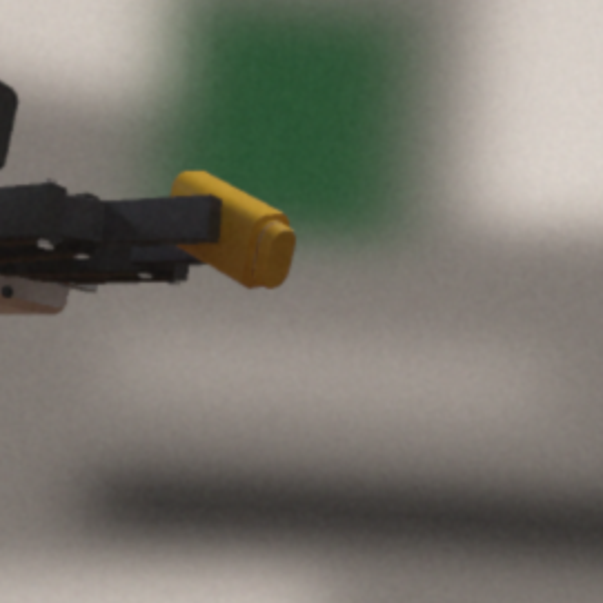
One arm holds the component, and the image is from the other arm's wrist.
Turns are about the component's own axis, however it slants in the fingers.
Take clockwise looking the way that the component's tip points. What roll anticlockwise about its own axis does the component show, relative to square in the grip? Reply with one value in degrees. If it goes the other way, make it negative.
-20
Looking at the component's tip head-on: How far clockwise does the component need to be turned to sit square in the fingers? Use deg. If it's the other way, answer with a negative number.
20
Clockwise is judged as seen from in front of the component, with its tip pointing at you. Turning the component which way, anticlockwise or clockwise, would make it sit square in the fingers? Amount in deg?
20 degrees clockwise
